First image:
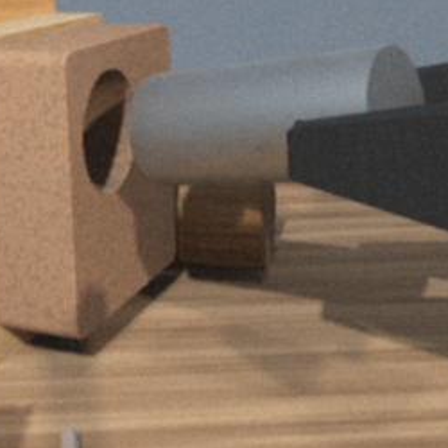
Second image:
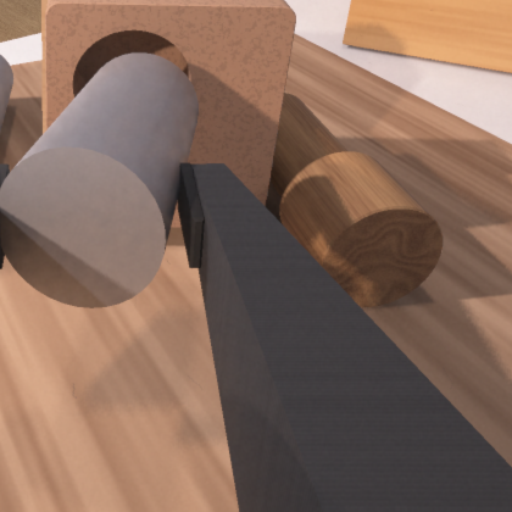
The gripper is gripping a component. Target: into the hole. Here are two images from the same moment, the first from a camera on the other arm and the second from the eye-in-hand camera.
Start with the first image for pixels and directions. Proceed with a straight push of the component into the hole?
No. Tilt the component's tail end 6° down in the image and 16° farther from the camera, pivoting on its tip. Then guide it straight in.
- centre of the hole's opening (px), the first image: [111, 131]
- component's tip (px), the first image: [164, 129]
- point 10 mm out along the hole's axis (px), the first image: [146, 133]
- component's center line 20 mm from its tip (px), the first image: [228, 124]
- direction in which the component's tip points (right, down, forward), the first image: [-0.76, 0.09, 0.65]
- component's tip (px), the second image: [141, 107]
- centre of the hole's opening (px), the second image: [131, 84]
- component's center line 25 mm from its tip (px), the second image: [122, 143]
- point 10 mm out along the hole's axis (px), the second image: [134, 102]
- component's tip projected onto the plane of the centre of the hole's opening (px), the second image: [137, 82]
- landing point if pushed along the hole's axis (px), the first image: [113, 126]
